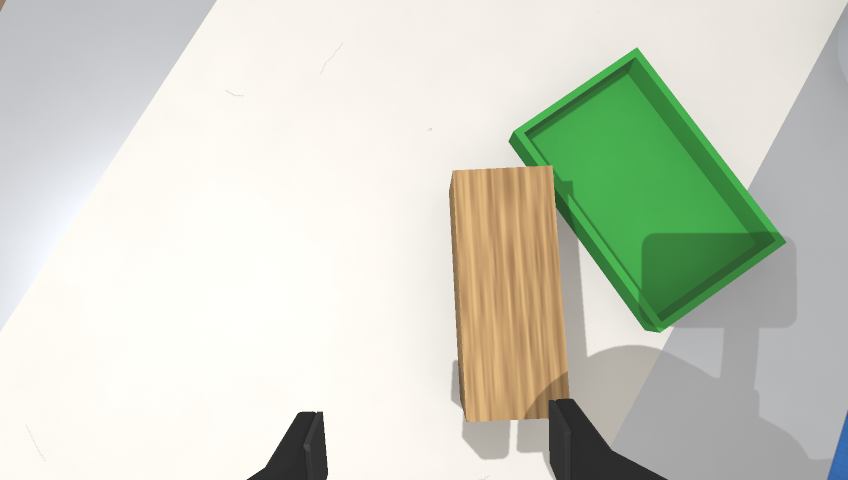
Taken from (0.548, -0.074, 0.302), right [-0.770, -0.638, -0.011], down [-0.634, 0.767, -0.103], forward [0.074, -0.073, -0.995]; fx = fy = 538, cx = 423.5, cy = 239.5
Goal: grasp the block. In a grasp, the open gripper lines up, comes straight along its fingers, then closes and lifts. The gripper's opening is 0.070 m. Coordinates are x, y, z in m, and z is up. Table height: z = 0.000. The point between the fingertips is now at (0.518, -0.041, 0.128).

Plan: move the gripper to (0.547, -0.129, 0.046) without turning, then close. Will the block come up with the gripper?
Yes.

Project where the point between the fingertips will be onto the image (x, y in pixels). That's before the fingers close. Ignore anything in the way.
(504, 207)
